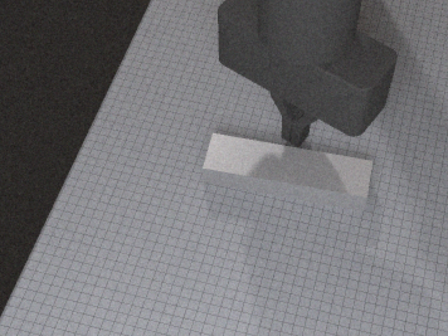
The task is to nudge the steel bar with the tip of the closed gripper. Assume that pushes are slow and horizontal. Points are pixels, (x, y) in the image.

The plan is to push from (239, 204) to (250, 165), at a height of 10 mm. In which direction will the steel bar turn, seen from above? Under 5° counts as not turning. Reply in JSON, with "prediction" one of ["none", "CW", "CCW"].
{"prediction": "CW"}
